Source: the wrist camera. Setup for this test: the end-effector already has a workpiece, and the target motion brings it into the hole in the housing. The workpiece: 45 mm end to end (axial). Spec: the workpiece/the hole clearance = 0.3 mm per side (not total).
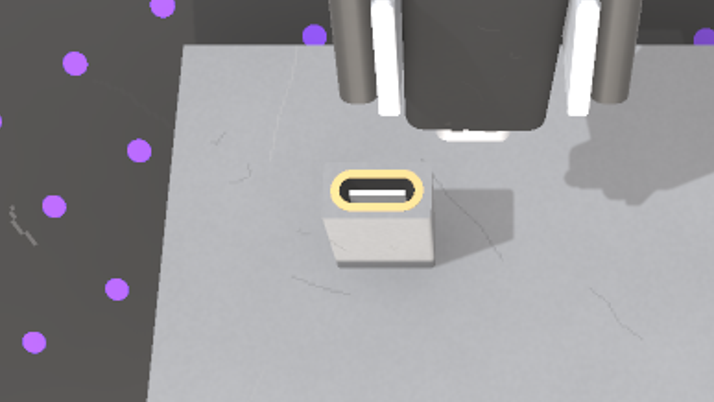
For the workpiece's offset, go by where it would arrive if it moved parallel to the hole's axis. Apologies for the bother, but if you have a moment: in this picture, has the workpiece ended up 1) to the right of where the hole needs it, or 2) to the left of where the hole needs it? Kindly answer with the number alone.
1

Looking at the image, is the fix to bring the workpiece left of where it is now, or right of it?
The fix is to bring it left.

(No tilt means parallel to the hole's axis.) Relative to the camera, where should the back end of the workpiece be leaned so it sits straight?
Toward the camera

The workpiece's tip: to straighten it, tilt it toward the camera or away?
Away, by 1.7°.

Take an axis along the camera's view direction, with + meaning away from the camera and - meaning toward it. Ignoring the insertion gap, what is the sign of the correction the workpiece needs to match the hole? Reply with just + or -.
-

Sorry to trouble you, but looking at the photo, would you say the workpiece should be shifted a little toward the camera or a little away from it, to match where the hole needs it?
toward

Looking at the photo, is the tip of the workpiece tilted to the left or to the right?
To the left.

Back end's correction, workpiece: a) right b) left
b
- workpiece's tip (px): (473, 131)
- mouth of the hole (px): (376, 190)
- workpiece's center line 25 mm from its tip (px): (482, 22)
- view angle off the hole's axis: 20.2°
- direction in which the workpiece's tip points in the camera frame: [-0.03, 0.45, 0.89]
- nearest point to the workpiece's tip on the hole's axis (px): (370, 155)
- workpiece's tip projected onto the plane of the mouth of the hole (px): (472, 167)
